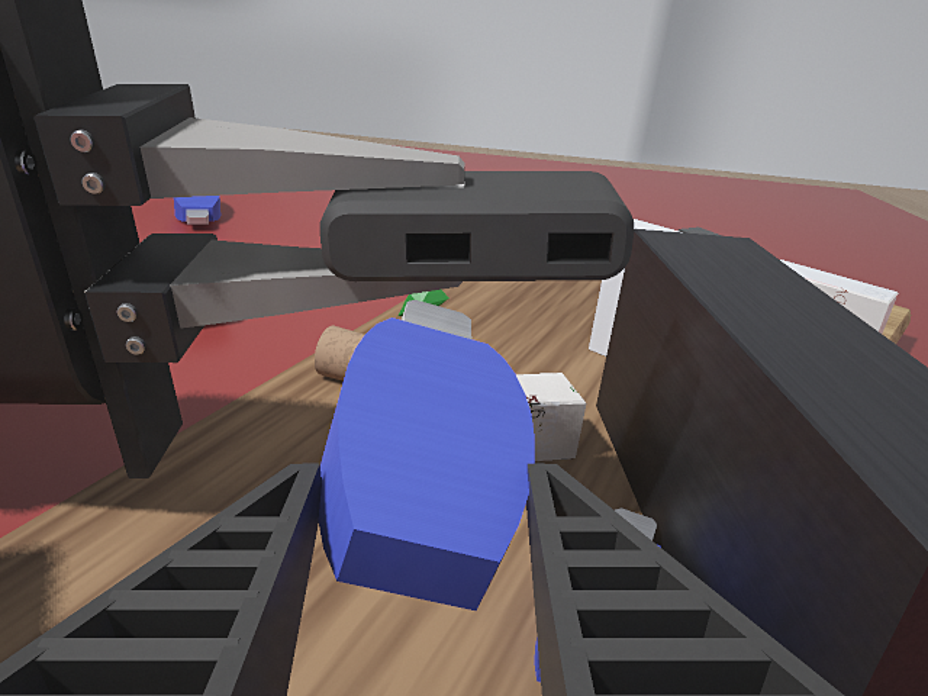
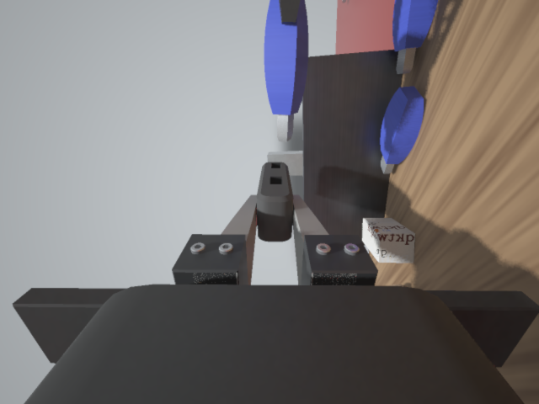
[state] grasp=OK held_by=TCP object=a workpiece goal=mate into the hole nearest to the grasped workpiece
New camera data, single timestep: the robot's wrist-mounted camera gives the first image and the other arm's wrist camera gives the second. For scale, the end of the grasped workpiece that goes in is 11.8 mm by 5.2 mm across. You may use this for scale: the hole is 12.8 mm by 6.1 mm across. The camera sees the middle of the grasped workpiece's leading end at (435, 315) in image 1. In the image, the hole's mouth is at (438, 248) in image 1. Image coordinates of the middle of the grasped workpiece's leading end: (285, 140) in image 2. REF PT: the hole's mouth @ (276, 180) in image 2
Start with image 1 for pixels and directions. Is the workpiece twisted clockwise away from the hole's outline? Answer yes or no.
Yes

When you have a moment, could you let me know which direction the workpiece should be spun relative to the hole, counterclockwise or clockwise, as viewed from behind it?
Counterclockwise

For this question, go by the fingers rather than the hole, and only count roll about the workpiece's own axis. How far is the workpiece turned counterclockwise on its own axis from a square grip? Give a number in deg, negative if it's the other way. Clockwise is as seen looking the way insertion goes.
-17.6

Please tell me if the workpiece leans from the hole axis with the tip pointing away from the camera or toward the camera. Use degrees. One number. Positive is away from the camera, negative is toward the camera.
-1.0

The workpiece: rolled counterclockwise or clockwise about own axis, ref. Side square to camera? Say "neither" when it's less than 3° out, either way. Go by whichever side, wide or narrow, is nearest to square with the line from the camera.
Clockwise

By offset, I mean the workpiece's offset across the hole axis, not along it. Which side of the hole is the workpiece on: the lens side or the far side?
the far side

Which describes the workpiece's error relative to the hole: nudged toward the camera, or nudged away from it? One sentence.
It's nudged away from the camera.
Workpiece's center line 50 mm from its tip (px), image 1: (422, 508)
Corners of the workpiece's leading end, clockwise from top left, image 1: (415, 299), (462, 312), (456, 330), (409, 318)
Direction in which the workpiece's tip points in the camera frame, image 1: [0.00, -0.51, 0.86]
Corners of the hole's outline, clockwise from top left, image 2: (270, 176), (281, 176), (282, 184), (270, 184)
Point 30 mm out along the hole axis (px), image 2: (276, 122)
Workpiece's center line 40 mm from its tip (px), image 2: (288, 48)
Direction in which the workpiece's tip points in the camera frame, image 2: [-0.02, 0.91, 0.41]
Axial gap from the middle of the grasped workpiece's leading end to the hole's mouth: 21.6 mm
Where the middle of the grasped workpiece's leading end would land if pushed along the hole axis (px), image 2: (284, 180)
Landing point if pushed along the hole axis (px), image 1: (438, 268)

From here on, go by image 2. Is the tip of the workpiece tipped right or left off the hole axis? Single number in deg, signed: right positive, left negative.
-0.9

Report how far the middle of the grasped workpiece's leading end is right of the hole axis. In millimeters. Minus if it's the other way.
4.4

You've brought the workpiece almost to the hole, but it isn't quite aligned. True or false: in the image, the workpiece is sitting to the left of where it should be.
False
